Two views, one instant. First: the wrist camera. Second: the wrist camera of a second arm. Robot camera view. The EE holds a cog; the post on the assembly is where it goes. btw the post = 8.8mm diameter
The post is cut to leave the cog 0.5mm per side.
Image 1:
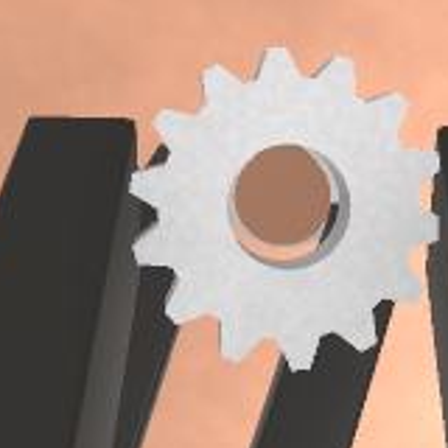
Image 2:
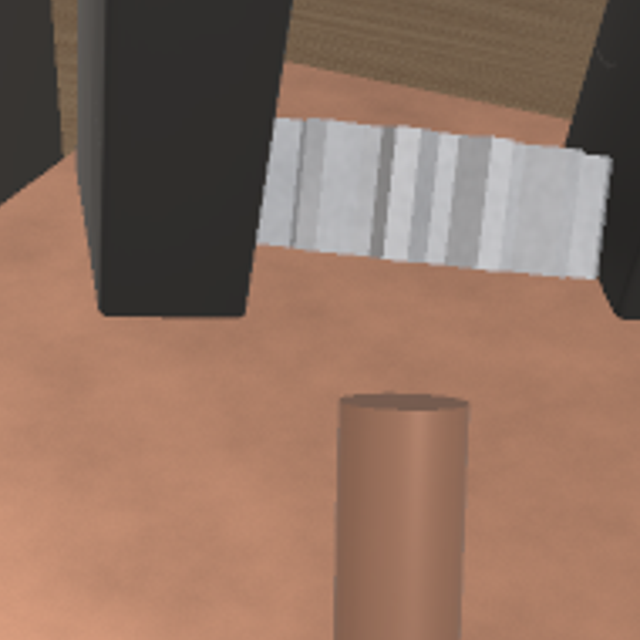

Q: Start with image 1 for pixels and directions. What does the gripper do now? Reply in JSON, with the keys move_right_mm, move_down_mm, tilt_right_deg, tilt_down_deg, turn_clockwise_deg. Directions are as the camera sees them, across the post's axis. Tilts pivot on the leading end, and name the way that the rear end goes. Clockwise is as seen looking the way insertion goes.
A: {"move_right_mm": 0.1, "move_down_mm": 0.1, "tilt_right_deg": -5, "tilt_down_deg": 0, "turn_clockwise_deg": 0}
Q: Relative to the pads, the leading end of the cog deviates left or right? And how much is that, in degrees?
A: Left, 5 deg
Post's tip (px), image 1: [282, 196]
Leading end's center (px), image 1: [281, 201]
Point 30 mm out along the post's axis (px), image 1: [281, 219]
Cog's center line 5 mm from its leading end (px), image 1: [286, 204]
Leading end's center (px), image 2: [406, 257]
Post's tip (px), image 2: [404, 401]
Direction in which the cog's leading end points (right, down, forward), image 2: [-0.11, 0.98, 0.19]
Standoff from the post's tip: 9.5 mm
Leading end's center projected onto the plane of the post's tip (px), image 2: [402, 401]
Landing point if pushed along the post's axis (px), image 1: [281, 195]
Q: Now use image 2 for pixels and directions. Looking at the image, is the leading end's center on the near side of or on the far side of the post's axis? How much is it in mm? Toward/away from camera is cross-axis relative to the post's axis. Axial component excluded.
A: Far side, 0.1 mm
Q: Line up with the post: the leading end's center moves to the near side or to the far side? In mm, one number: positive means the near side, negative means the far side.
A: 0.1
